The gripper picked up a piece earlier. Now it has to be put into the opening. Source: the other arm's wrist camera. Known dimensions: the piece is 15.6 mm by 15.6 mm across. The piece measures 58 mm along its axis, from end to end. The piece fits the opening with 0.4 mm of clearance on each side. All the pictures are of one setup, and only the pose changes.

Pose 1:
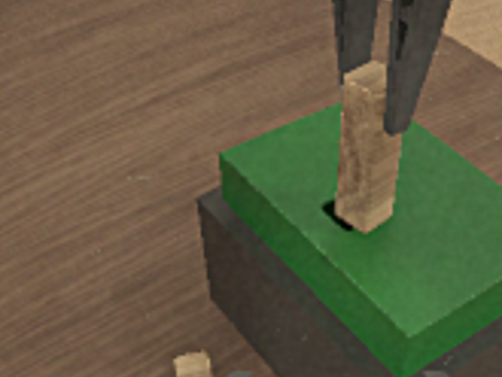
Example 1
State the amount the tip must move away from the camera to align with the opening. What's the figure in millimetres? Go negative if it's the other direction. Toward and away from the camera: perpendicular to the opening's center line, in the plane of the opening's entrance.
3.0
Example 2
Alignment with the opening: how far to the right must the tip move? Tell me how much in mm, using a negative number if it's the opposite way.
-4.7
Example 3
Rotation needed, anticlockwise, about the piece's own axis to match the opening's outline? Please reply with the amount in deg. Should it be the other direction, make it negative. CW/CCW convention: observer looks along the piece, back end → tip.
-8
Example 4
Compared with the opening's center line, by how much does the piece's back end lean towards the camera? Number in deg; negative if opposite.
0

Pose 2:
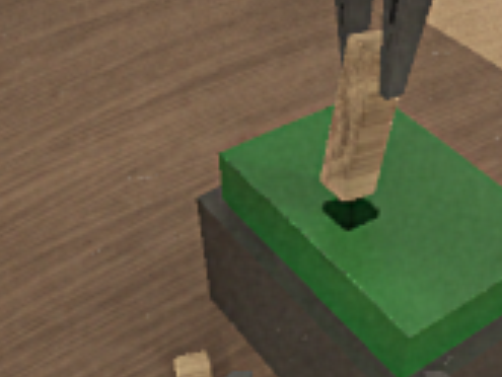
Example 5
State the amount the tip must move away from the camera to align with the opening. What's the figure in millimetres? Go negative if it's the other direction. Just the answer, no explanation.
-5.1
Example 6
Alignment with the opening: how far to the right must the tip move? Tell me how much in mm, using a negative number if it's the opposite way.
1.8
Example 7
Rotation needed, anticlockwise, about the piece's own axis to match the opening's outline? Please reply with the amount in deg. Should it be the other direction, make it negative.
1
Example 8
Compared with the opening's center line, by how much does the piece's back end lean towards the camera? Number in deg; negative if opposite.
-6

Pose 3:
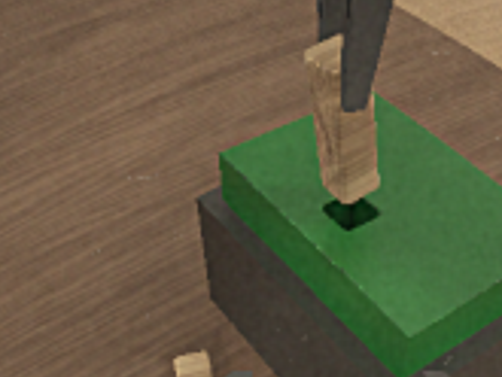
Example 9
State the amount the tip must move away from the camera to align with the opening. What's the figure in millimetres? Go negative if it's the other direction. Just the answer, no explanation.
-1.6
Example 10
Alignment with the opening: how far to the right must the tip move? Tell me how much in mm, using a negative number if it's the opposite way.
0.8
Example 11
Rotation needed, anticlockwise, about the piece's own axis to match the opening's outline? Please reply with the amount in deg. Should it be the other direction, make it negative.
2
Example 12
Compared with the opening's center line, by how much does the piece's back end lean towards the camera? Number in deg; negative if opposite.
6

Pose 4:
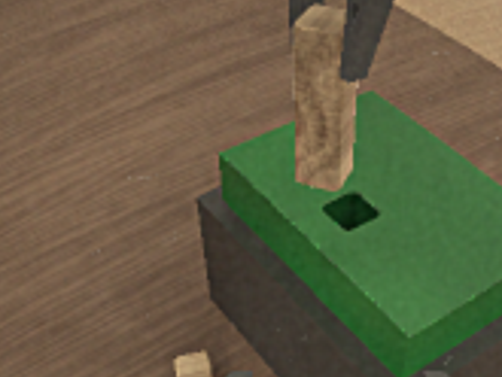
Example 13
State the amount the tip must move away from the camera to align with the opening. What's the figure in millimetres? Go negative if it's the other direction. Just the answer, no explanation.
8.4
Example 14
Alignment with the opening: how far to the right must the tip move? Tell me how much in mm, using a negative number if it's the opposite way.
9.9
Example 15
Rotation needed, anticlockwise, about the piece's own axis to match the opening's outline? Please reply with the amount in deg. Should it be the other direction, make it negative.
-31
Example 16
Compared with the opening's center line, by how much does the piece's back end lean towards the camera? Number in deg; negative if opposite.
-1

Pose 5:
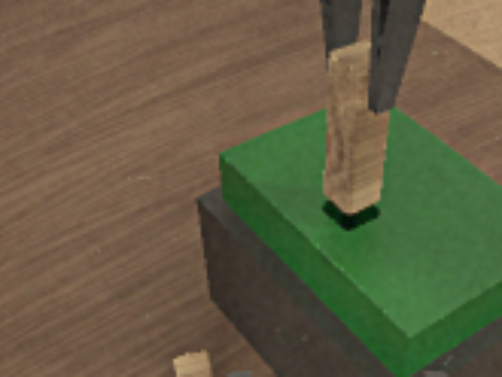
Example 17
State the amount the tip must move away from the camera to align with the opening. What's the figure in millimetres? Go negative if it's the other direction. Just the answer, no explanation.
0.0
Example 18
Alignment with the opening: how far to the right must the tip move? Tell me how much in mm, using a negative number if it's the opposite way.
0.0
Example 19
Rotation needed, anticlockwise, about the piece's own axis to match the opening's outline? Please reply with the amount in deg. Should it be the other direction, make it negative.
0
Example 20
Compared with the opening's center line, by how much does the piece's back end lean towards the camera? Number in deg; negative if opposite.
0

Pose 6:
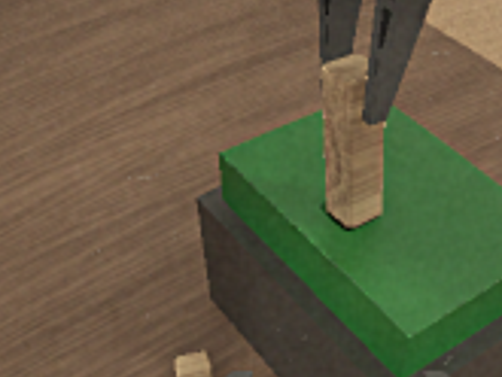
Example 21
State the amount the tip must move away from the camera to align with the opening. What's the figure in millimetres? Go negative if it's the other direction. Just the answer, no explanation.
1.4
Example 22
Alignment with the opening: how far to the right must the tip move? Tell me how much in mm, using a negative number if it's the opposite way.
-1.3
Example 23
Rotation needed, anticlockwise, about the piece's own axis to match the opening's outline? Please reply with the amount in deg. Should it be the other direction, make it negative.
2
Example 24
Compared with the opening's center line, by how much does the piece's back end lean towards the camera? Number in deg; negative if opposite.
-5

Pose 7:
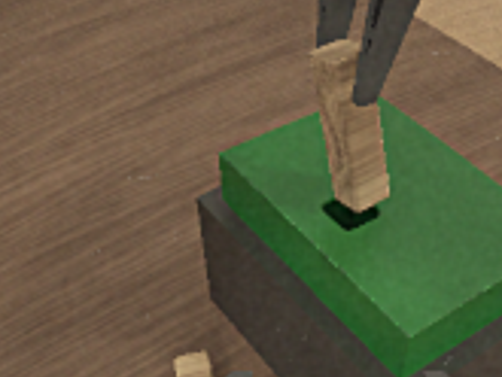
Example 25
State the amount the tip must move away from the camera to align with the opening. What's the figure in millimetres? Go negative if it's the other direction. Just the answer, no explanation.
-4.4
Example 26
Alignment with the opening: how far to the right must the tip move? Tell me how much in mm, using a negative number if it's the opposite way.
-3.7
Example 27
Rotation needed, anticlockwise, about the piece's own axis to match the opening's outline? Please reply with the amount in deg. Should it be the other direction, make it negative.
2
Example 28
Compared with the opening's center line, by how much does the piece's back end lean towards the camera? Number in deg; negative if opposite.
-8

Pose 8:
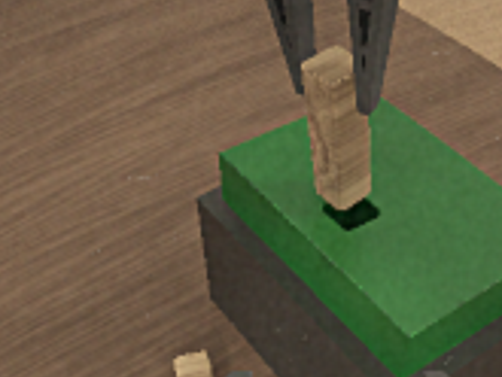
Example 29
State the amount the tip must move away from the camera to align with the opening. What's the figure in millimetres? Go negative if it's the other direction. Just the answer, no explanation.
-5.7
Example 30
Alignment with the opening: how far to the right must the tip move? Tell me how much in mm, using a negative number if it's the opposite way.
3.1
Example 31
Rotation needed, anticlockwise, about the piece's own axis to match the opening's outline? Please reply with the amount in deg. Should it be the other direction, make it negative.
-3
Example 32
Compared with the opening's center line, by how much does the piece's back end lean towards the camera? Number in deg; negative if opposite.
6
